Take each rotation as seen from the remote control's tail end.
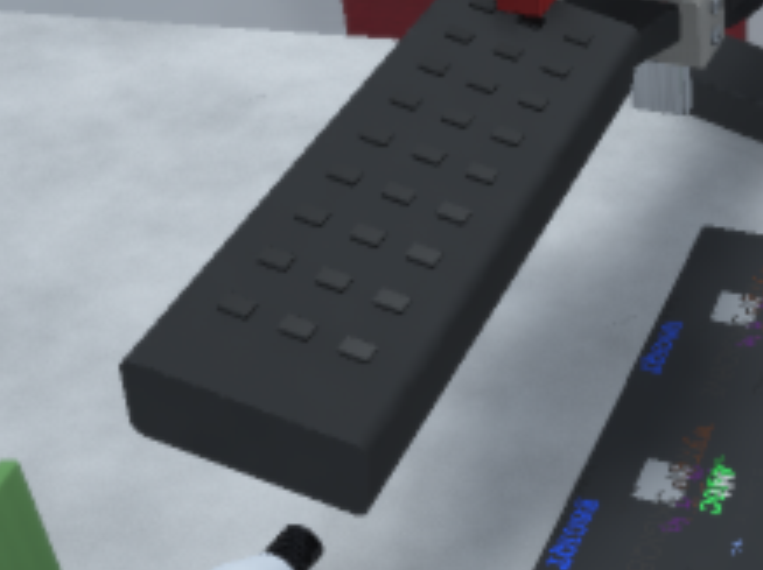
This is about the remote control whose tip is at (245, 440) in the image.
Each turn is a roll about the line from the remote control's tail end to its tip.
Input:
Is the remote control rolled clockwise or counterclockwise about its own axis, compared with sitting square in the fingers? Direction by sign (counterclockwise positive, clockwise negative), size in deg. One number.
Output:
14
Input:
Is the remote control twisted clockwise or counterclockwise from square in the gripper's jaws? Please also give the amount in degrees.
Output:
14° counterclockwise
